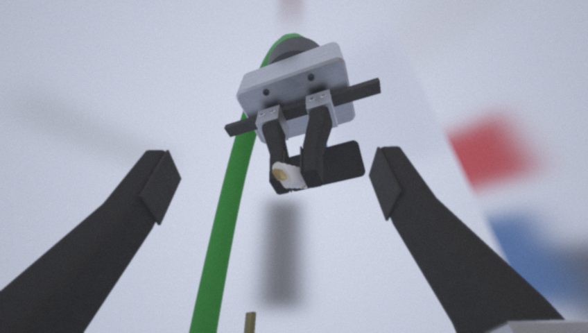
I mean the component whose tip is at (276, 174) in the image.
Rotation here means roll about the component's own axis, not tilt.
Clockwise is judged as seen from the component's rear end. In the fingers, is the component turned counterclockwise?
no

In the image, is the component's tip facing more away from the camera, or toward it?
toward

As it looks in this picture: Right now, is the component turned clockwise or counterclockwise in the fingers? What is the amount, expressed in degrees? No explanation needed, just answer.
counterclockwise, 25°

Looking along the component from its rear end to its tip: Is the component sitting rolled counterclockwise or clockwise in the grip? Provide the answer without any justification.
clockwise
